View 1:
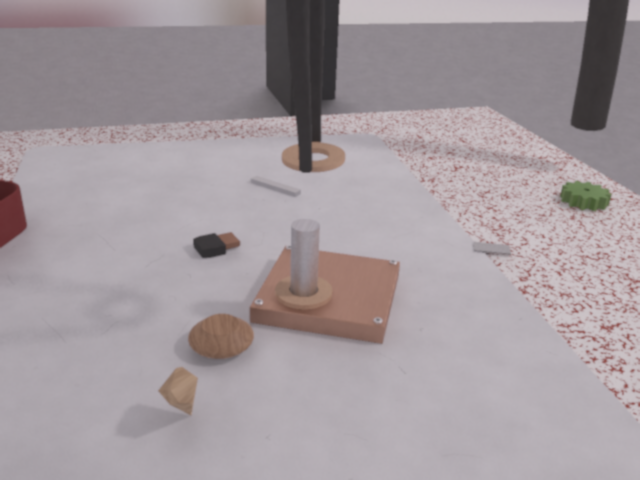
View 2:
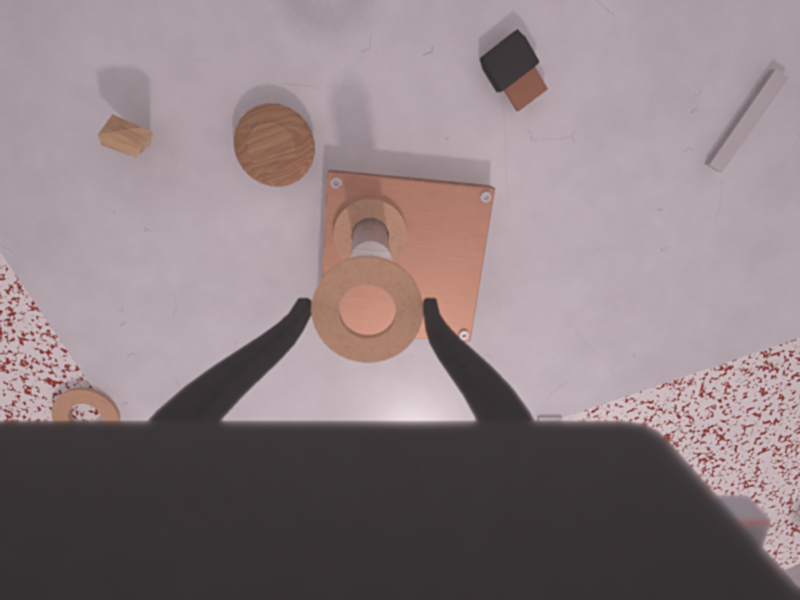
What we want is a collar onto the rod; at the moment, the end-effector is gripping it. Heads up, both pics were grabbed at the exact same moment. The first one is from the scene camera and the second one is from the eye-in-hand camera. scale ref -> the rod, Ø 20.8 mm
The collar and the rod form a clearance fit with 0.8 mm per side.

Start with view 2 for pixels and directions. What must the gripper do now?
Tilt the collar's back end 3° right, pivoting on its leading end. Move the collar 0.1 cm right and 0.4 cm closer to the camera. Then push it straight on.
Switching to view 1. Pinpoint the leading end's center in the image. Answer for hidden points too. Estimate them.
(313, 159)
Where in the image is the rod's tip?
(305, 225)
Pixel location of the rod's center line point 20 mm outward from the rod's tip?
(306, 199)
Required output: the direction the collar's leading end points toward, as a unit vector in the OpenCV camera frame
[0.00, 0.86, 0.50]
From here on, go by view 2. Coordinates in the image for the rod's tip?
(370, 262)
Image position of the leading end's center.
(367, 308)
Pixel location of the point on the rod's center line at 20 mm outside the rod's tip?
(371, 274)
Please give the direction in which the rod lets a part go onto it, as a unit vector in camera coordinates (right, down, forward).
[-0.06, -0.35, 0.94]
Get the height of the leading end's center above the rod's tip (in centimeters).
5.1 cm
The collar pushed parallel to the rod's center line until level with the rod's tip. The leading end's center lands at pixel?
(367, 270)
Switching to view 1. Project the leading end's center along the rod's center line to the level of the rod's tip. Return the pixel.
(311, 226)
